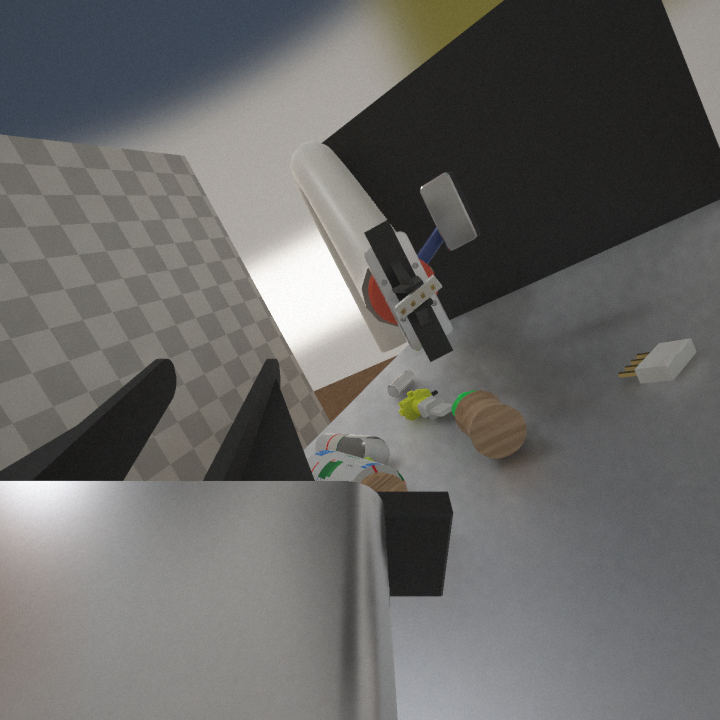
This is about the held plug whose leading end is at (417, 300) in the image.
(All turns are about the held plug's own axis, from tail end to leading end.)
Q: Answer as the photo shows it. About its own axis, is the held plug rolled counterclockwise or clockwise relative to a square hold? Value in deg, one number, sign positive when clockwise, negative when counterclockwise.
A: -12
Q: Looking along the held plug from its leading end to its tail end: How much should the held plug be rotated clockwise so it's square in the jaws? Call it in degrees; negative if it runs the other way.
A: 12
